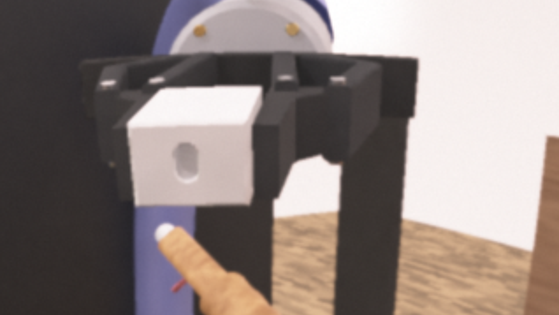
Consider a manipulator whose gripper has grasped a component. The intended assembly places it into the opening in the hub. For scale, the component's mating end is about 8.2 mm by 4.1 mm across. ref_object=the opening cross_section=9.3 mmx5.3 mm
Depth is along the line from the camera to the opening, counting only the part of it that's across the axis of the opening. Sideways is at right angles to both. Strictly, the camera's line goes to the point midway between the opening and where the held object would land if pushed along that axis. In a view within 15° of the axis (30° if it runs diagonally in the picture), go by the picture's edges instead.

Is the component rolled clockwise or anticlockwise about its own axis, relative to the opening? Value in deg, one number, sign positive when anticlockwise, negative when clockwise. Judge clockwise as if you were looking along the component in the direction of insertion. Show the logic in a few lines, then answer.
Across its tip, its midline runs from [162, 246] to [177, 233]
Matched to the opening, that would run from [161, 242] to [179, 237]
So it's rolled about 30° anticlockwise
=> 30

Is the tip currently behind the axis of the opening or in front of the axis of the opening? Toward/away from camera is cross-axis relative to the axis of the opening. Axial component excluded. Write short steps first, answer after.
Tip at [170, 239], opening at [186, 162]
Gap along the axis ≈ 28.0 mm
Pushed straight in, it lands at [194, 188]
Its miss has a component of 19.6 px away from the viewer
Scale that way ≈ 3.97 px/mm
Offset = 19.6 / 3.97 = 4.9 mm
=> behind

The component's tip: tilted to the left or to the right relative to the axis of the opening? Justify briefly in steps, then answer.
Tip at [170, 239]
20 mm back along its center line: [212, 284]
If it were straight, that would be at [147, 289]
The difference has a component of 56.0 px to the right
At about 5.68 px/mm, that's 56.0 / 5.68 = 9.9 mm
Its tail end leans asin(9.9 / 20) = 30° that way, so its tip points to the left
=> left
